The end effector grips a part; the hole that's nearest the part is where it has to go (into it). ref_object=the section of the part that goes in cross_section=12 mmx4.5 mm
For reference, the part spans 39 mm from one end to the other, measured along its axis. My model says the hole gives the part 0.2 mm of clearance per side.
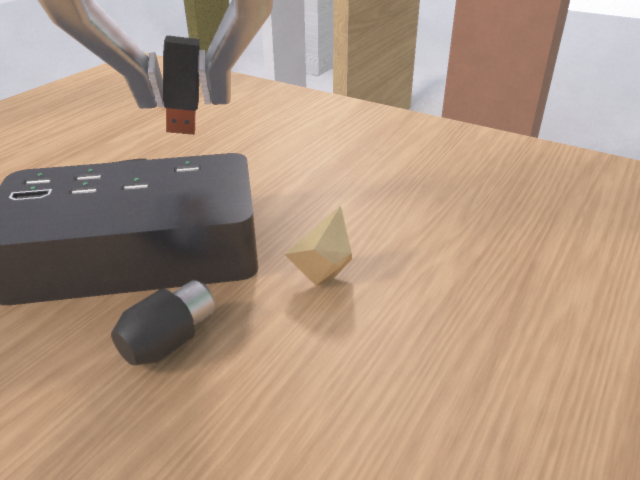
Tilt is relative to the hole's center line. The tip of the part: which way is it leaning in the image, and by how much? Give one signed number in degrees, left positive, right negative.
9°
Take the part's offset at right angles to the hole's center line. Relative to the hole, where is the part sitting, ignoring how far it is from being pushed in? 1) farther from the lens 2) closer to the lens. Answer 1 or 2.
1
